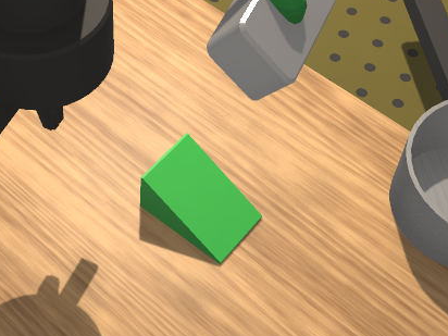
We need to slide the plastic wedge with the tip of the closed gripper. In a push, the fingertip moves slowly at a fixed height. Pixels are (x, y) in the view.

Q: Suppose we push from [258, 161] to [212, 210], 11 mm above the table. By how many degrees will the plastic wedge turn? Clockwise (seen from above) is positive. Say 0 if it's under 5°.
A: 36
